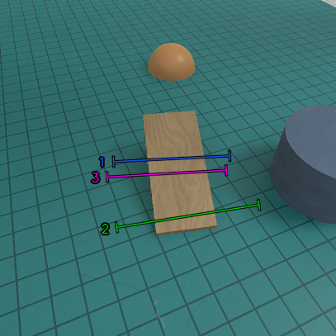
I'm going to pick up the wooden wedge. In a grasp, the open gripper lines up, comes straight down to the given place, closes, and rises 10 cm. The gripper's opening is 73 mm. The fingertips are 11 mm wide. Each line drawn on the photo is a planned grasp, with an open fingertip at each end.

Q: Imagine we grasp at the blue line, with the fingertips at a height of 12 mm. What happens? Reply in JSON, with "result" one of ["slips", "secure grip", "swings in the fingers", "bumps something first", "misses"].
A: {"result": "secure grip"}
